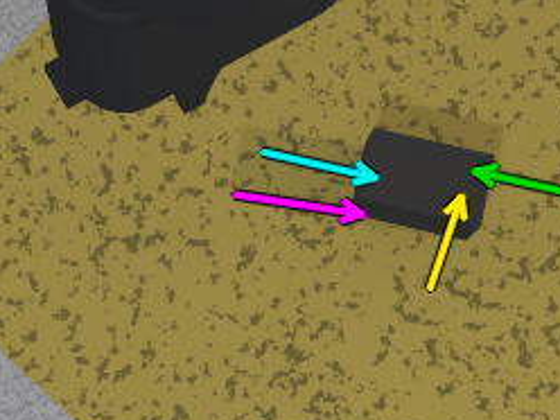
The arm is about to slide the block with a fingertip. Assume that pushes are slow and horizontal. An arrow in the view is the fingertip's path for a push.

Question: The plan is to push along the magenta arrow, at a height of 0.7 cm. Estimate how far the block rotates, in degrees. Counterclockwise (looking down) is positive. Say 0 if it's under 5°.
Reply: 9
